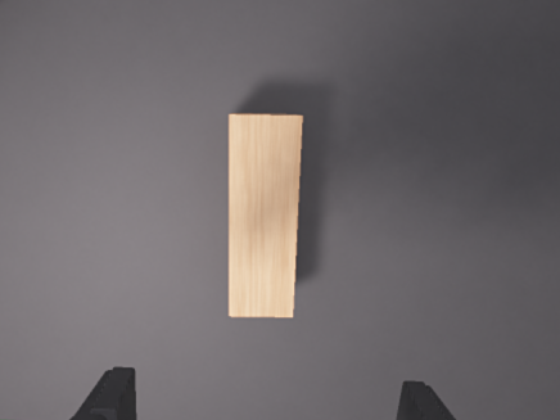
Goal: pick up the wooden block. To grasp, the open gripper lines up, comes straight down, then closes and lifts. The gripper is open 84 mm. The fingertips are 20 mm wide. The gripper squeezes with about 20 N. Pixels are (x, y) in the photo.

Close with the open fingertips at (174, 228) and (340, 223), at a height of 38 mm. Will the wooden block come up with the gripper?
Yes.
